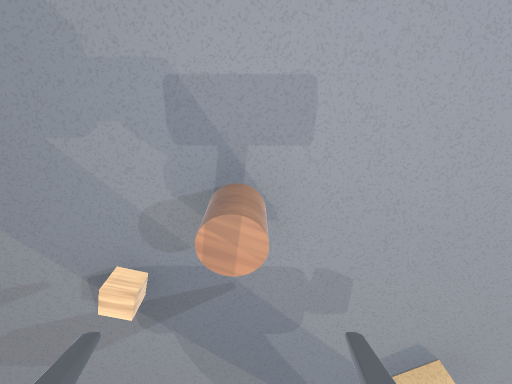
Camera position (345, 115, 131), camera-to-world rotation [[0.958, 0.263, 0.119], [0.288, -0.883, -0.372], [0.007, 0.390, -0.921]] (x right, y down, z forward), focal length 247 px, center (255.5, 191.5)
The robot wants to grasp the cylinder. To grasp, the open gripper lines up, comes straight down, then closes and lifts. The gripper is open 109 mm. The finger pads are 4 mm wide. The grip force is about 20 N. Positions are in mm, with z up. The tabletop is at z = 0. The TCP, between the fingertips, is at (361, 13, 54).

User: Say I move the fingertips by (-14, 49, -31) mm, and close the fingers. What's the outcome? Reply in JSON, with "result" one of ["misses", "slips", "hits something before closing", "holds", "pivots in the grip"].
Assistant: {"result": "slips"}

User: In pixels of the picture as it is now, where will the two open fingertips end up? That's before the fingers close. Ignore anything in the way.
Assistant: (113, 201) and (339, 202)

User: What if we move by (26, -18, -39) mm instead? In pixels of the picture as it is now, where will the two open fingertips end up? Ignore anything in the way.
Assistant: (177, 304) and (350, 305)

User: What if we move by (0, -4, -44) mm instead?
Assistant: (141, 272) and (317, 273)

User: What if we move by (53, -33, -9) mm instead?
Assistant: (204, 377) and (400, 377)

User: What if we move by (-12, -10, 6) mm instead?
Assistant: (63, 357) and (315, 357)

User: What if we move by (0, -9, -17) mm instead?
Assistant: (118, 316) and (327, 316)

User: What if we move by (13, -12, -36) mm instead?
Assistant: (155, 296) and (335, 296)
